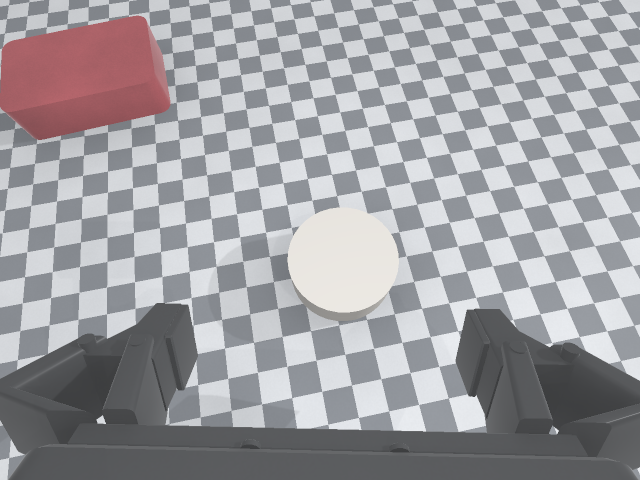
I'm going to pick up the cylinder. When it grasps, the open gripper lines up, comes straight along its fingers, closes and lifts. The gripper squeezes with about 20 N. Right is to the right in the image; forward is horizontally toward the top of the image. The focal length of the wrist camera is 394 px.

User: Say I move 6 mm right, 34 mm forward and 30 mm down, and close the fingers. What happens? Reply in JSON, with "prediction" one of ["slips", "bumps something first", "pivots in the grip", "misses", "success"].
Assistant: {"prediction": "success"}

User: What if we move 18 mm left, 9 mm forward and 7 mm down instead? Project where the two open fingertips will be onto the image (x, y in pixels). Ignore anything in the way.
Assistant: (155, 309) and (403, 313)
